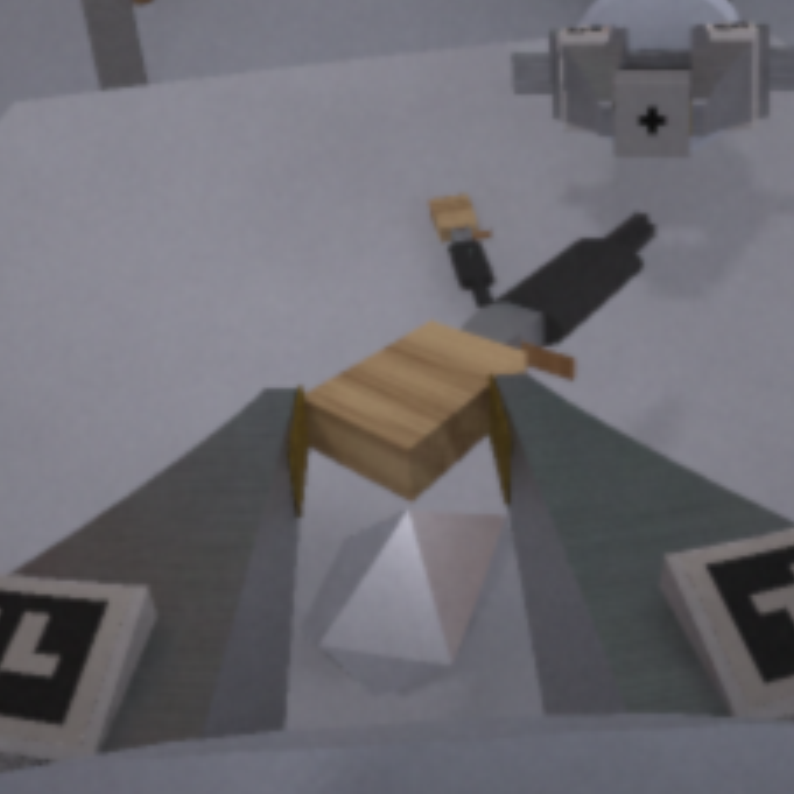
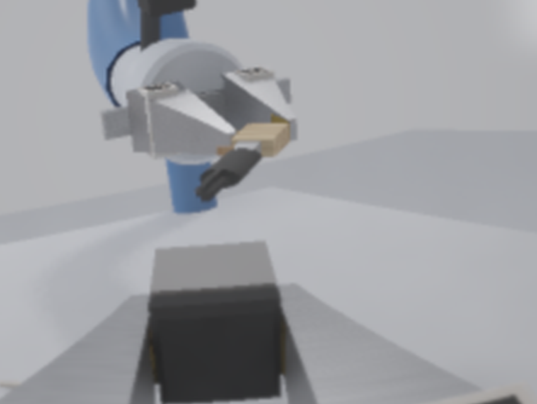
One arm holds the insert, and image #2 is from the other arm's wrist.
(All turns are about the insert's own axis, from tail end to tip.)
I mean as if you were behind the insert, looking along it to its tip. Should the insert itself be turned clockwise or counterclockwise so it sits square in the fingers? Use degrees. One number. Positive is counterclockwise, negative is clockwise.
-2

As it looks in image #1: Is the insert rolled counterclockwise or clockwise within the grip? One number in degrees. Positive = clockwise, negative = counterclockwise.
-2
